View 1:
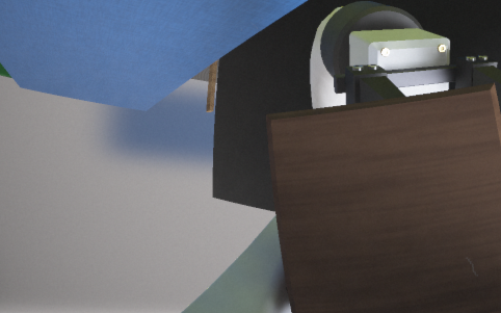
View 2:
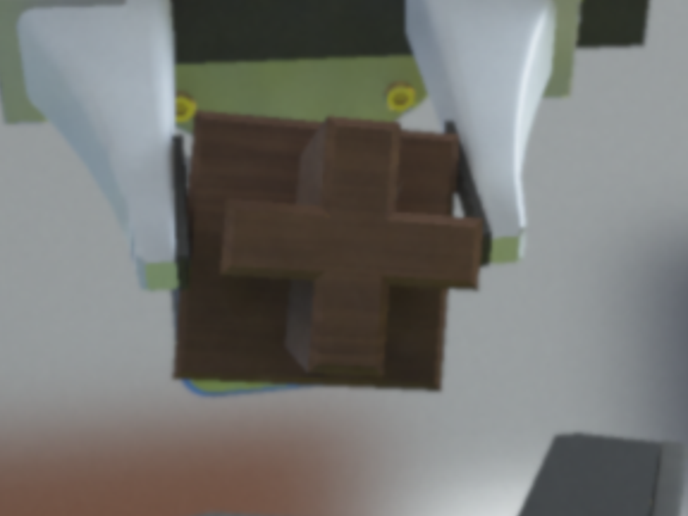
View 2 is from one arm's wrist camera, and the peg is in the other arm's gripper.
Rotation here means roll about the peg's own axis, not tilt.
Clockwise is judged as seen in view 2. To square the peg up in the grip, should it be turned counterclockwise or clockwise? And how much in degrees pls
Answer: 8° counterclockwise

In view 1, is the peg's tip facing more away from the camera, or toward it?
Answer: Away

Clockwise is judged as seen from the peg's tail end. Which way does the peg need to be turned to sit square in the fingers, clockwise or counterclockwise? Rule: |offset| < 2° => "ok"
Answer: Clockwise

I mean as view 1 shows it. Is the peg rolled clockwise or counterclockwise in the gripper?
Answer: Counterclockwise

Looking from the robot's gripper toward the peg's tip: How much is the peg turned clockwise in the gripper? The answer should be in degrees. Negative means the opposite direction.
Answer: -8
